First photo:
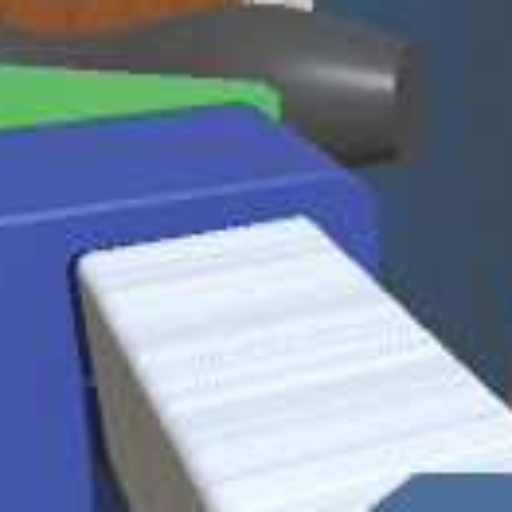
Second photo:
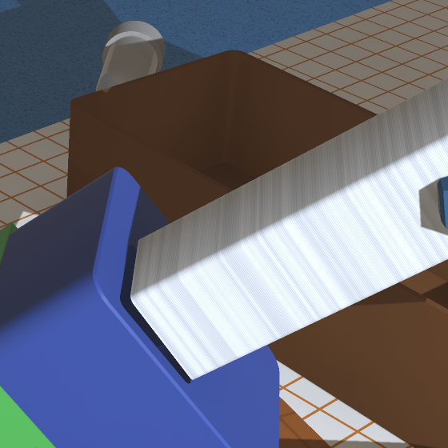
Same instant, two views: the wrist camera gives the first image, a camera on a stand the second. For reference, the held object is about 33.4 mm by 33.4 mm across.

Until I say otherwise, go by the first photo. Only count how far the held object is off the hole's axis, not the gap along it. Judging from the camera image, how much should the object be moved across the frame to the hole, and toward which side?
0.8 mm toward the left
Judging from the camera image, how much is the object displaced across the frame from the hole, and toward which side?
0.8 mm toward the right
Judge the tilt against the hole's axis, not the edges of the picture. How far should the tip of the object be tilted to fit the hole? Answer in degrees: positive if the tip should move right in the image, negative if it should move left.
-3.0°
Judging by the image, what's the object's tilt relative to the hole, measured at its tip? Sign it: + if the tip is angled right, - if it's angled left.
3.0°
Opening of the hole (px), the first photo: [201, 346]
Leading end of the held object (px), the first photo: [212, 344]
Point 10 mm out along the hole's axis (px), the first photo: [222, 373]
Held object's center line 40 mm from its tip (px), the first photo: [298, 469]
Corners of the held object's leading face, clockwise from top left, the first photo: [73, 255], [313, 214], [331, 421], [111, 472]
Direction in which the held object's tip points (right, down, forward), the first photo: [-0.43, -0.40, 0.81]
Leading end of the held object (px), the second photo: [165, 308]
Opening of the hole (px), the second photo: [159, 312]
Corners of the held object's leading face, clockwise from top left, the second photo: [138, 236], [198, 317], [193, 382], [129, 299]
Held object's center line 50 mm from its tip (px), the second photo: [316, 233]
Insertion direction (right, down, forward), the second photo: [-0.79, 0.47, 0.40]
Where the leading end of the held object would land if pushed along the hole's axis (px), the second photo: [157, 313]
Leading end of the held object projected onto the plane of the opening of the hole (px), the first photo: [205, 336]
